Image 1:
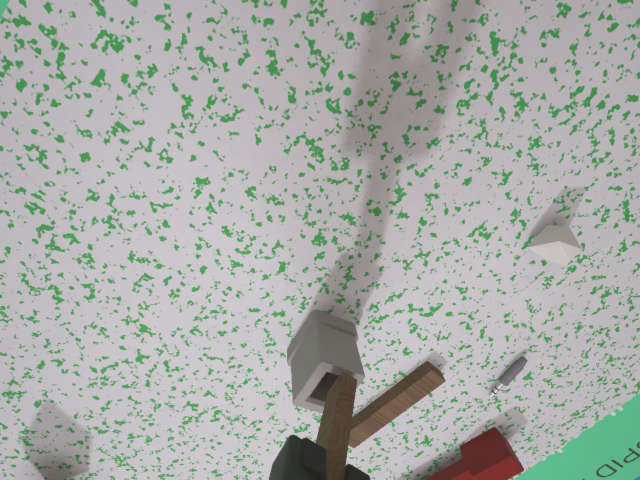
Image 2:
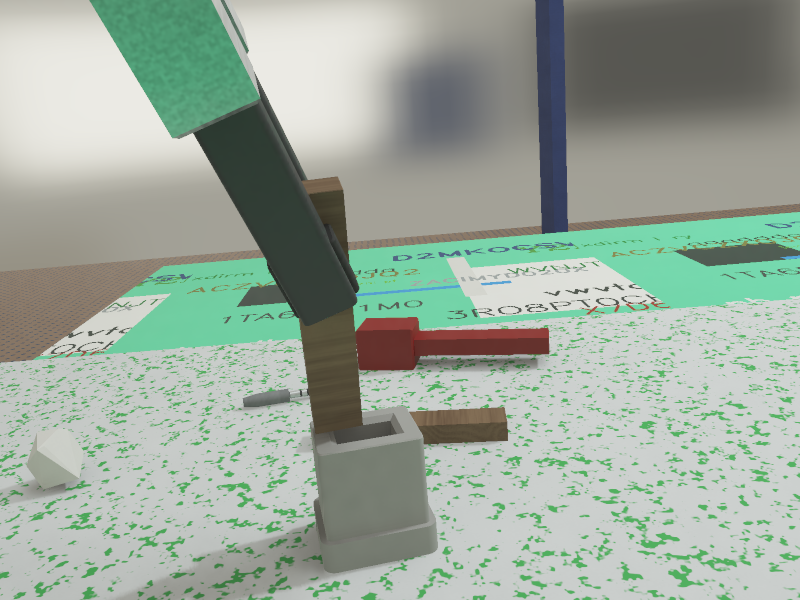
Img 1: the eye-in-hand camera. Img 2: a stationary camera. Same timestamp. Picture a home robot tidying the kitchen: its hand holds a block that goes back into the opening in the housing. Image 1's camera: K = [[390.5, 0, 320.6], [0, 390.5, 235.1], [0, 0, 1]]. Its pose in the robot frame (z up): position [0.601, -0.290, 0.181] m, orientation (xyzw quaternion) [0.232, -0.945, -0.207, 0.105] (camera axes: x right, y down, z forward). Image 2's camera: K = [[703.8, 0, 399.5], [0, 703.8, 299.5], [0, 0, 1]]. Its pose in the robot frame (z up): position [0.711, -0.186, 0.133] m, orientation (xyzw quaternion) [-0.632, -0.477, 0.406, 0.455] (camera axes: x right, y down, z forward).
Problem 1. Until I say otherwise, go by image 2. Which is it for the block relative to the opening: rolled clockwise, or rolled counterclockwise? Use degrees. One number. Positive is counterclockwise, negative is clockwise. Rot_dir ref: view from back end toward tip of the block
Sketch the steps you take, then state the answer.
Across its tip, its midline runs from (313, 425) to (360, 416)
Matched to the opening, that would run from (313, 425) to (360, 416)
So it's rolled about 0°
=> 0

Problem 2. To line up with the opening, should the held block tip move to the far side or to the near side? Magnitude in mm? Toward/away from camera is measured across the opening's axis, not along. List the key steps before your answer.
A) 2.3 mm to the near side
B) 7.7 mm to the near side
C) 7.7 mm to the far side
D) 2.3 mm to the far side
Image 2: tip at (337, 421), opening at (364, 428)
Image 1: tip at (342, 385), opening at (328, 390)
Let g be the gap along the axis, d the offset away from image 2's camera, and s the offset to the right in image 2
s ≈ -8.2 mm
In image 2 it looks 3.2 mm out along the axis: 0.91 g + 0.42 d + 0.01 s = 3.2
In image 1 it looks 7.1 mm across the axis (right is positive): 0.75 d - 0.66 s = 7.1
Solving: g = 2.6 mm, d = 2.3 mm
=> A

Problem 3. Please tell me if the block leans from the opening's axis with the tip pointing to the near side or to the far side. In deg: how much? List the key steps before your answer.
If it were straight, the block would be seen about 66° from end-on
It's seen about 47° from end-on
Its back end leans 66 - 47 = 19° to the near side, so its tip points to the far side
=> far side, 19°

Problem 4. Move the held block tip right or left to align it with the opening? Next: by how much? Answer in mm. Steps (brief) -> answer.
Tip at (337, 421), opening at (364, 428)
Gap along the axis ≈ 2.5 mm
Pushed straight in, it lands at (338, 428)
Its miss has a component of 26.1 px left
Scale that way ≈ 3.18 px/mm
Offset = 26.1 / 3.18 = 8.2 mm
=> right, 8.2 mm
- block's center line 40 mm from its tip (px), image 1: (330, 448)
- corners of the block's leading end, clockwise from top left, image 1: (342, 370), (357, 379), (342, 400), (327, 391)
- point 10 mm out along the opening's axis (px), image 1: (331, 407)
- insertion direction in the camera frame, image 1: [-0.10, -0.44, 0.89]
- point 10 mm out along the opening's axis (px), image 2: (361, 398)
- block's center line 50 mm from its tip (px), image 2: (322, 287)
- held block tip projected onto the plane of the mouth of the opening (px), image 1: (341, 381)

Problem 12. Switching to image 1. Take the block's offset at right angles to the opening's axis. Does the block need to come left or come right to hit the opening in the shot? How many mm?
Left, 7.2 mm

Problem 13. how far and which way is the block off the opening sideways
7.2 mm right

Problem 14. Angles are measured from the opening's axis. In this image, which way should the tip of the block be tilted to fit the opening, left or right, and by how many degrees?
Left, 14 degrees

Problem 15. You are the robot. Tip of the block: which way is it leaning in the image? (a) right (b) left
a
